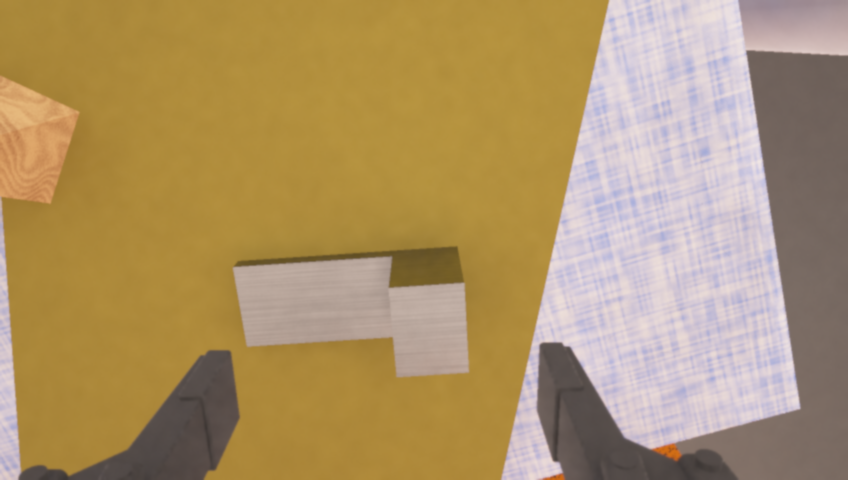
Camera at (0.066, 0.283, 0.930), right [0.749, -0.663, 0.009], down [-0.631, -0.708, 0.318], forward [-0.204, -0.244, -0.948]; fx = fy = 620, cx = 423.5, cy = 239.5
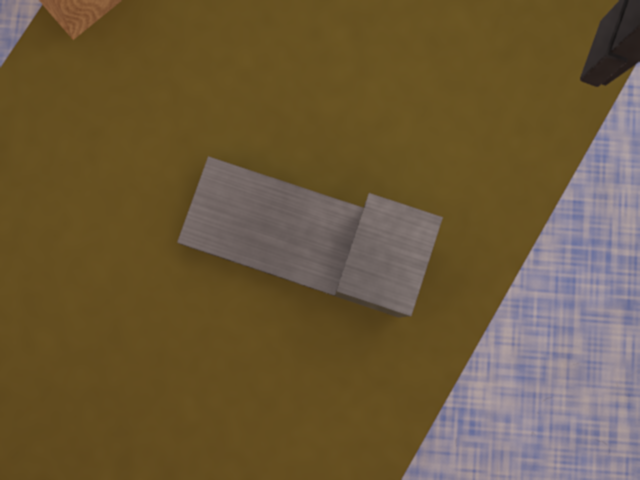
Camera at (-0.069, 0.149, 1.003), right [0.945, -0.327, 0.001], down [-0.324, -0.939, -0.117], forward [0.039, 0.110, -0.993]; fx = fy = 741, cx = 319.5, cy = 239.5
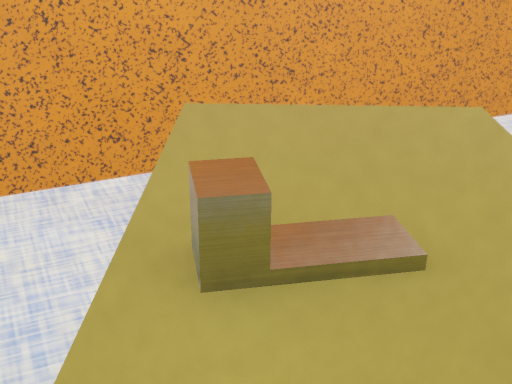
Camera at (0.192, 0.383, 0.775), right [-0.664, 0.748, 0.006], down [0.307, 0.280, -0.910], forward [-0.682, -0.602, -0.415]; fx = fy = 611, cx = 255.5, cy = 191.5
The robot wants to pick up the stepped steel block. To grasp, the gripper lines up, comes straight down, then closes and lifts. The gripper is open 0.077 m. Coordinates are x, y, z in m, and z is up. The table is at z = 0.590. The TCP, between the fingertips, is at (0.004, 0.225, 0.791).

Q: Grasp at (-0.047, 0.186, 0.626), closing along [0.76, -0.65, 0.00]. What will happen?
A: A finger hits the stepped steel block on the way in.
